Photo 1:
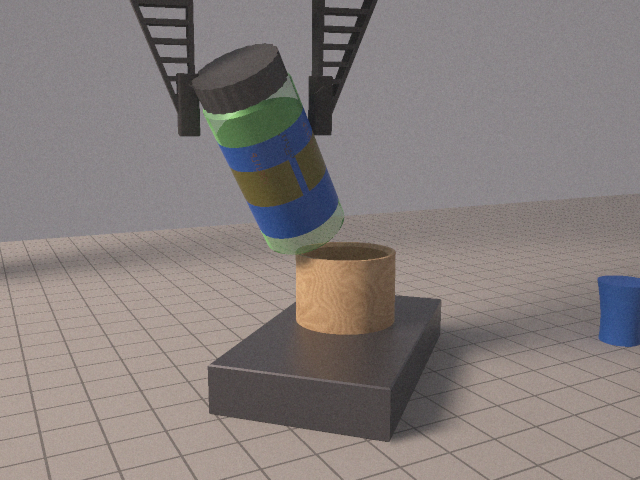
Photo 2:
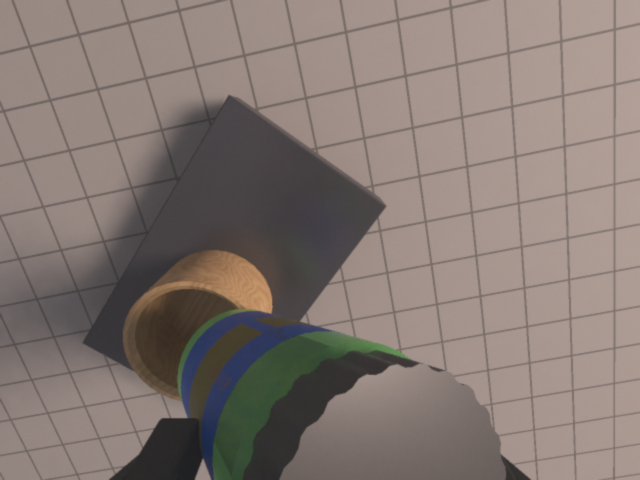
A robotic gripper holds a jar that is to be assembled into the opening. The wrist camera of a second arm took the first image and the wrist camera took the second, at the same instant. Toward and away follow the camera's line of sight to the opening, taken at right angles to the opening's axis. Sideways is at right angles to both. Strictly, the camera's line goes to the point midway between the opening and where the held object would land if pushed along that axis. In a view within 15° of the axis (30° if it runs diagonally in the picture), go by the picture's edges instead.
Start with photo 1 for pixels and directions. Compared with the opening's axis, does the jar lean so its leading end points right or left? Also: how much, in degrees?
Right, 18°
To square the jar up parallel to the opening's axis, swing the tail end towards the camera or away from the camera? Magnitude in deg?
Away, 28°
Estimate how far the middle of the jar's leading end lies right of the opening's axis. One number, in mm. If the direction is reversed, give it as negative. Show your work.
Leading end at (306, 229), opening at (345, 250)
Gap along the axis ≈ 12.2 mm
Pushed straight in, it lands at (306, 252)
Its miss has a component of 39.3 px left
Scale that way ≈ 1.89 px/mm
Offset = 39.3 / 1.89 = 20.8 mm
=> -20.8
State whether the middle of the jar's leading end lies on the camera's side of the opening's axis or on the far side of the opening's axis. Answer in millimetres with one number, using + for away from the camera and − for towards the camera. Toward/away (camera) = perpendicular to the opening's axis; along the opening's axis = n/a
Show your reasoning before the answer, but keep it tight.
Photo 1: leading end at (306, 229), opening at (345, 250)
Photo 2: leading end at (240, 369), opening at (192, 345)
Let g be the gap along the axis, d the offset away from photo 1's camera, and s the offset to the right in photo 1
s ≈ -20.7 mm
In photo 1 it looks 11.1 mm out along the axis: 0.98 g + 0.2 d + 0.01 s = 11.1
In photo 2 it looks -0.3 mm out along the axis: 0.58 g + 0.79 d + 0.21 s = -0.3
Solving: g = 12.3 mm, d = -3.9 mm
=> -3.9
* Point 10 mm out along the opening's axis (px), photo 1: (345, 232)
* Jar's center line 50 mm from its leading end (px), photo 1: (271, 149)
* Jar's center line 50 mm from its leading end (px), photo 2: (291, 413)
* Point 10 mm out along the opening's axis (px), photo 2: (183, 360)
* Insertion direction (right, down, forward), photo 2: [0.00, -0.28, 0.96]
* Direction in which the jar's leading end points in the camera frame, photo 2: [-0.43, 0.08, 0.90]
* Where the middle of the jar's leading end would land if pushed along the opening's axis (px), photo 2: (246, 350)
